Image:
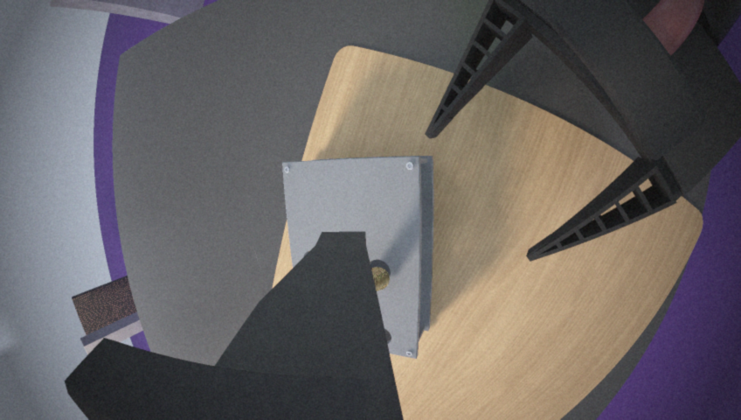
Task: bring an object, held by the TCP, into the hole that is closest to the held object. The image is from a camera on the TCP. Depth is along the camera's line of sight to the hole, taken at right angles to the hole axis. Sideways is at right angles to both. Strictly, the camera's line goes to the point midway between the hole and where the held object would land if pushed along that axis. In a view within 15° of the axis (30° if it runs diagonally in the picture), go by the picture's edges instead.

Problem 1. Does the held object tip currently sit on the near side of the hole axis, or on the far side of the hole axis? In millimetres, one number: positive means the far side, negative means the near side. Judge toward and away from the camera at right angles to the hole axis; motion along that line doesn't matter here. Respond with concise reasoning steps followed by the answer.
Tip at (379, 278), hole at (378, 271)
Gap along the axis ≈ 2.6 mm
Pushed straight in, it lands at (380, 277)
Its miss has a component of 2.9 px to the far side
Scale that way ≈ 1.22 px/mm
Offset = 2.9 / 1.22 = 2.4 mm
Answer: 2.4

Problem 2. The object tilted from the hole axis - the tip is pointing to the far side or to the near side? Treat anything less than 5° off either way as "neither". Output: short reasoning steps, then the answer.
Tip at (379, 278)
10 mm back along its center line: (373, 279)
If it were straight, that would be at (373, 284)
The difference has a component of 3.4 px to the near side
At about 1.26 px/mm, that's 3.4 / 1.26 = 2.7 mm
Its tail end leans asin(2.7 / 10) = 16° that way, so its tip points to the far side
Answer: far side
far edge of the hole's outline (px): (371, 278)
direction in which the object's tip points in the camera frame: [0.38, 0.16, 0.91]
